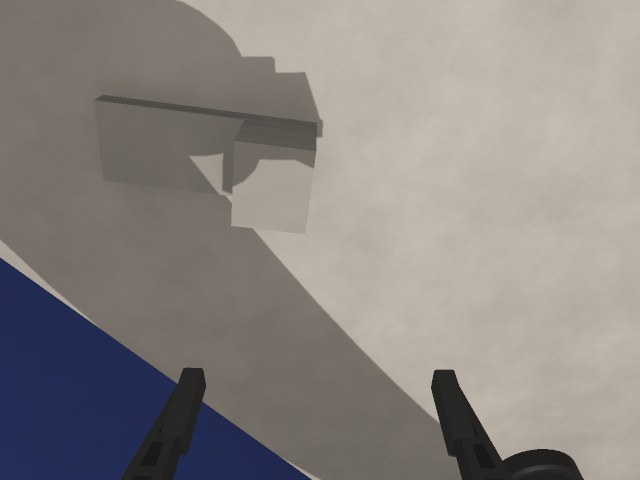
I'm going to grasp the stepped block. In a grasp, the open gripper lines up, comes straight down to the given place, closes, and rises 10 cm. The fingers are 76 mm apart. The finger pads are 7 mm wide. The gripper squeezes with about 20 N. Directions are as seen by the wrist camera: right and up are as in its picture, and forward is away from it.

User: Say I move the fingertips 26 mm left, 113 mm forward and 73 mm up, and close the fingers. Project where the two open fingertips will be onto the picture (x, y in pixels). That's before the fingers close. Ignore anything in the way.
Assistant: [210, 193] and [340, 194]

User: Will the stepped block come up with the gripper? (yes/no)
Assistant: yes
